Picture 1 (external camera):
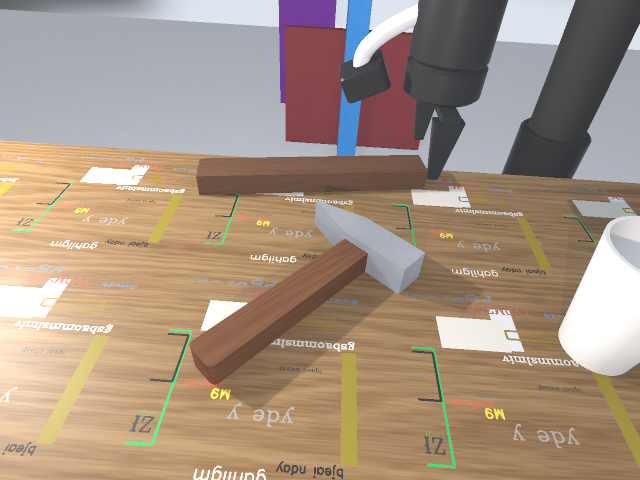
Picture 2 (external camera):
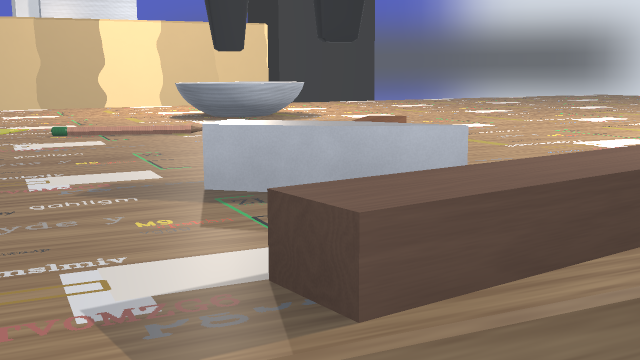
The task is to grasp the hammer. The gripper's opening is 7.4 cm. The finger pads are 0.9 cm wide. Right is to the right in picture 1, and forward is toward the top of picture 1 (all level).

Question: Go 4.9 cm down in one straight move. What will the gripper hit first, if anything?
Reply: The bar
